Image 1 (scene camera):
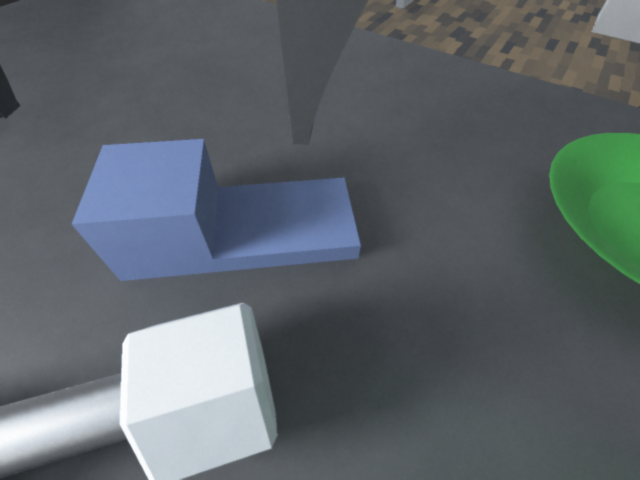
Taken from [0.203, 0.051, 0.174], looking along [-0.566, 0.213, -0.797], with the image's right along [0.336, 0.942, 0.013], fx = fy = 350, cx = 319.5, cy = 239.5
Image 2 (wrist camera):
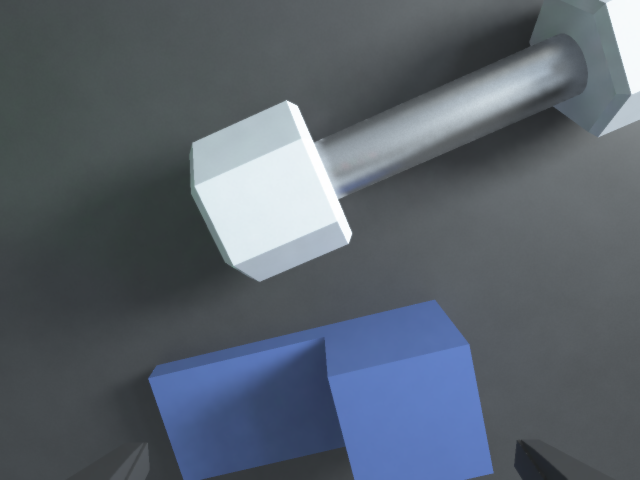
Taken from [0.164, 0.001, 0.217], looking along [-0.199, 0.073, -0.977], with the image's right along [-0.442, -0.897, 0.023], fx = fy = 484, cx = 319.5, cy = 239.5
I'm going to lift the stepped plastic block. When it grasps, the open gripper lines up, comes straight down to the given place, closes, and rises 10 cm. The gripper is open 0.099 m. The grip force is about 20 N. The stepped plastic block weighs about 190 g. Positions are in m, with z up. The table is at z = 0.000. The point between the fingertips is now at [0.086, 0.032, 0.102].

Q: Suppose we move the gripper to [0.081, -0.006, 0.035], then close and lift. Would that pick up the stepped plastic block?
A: No

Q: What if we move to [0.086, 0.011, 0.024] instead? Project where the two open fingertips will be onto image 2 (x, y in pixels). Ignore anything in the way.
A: [253, 316] and [486, 315]

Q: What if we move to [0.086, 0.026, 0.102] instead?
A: [170, 445] and [537, 442]

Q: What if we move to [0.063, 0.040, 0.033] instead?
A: [214, 400] and [449, 398]

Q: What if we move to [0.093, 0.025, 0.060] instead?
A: [195, 354] and [477, 353]

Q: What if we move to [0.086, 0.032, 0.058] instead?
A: [188, 376] and [464, 375]

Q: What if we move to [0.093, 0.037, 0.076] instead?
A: [152, 392] and [462, 390]
